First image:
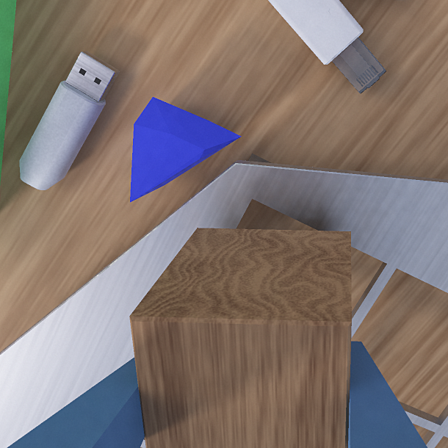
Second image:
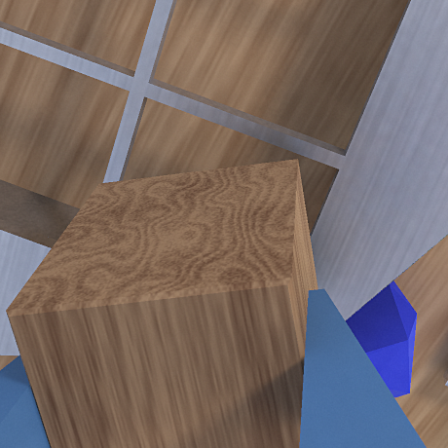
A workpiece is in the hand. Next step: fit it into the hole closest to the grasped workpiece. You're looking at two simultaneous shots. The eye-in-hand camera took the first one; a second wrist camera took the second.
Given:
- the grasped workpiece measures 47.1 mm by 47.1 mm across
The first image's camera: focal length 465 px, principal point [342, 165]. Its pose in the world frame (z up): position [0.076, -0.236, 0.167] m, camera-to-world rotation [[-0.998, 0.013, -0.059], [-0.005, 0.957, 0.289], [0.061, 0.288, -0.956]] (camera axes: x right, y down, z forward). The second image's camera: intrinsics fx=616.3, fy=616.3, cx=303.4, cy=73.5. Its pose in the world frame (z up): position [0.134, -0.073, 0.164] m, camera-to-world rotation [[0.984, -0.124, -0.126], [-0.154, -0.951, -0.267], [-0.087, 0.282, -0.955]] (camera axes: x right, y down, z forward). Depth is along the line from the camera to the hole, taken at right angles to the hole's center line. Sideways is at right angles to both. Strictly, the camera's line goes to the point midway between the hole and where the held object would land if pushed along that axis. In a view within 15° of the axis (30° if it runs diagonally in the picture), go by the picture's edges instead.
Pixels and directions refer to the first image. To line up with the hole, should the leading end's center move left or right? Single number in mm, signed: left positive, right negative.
-3.3

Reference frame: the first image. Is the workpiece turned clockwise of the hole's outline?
No.

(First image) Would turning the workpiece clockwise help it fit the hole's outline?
Yes.

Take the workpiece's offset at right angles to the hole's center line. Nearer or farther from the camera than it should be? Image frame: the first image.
nearer

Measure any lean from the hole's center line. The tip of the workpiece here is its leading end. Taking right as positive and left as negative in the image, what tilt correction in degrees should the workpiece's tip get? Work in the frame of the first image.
-4°

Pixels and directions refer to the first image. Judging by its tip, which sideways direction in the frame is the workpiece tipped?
Right
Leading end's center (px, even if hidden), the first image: [275, 296]
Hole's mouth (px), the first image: [286, 292]
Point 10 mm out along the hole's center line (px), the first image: [284, 309]
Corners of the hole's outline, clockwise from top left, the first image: [252, 198], [387, 263], [316, 374], [186, 320]
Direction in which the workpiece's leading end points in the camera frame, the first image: [0.01, -0.28, 0.96]
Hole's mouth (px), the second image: [211, 218]
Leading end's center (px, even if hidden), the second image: [216, 257]
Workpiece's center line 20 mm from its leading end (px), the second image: [202, 310]
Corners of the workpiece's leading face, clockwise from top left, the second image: [103, 184], [295, 160], [321, 325], [144, 345]
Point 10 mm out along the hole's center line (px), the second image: [201, 239]
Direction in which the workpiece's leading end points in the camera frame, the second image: [0.01, -0.28, 0.96]
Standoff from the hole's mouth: 10.2 mm
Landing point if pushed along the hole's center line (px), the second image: [225, 235]
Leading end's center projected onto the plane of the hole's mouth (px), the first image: [278, 279]
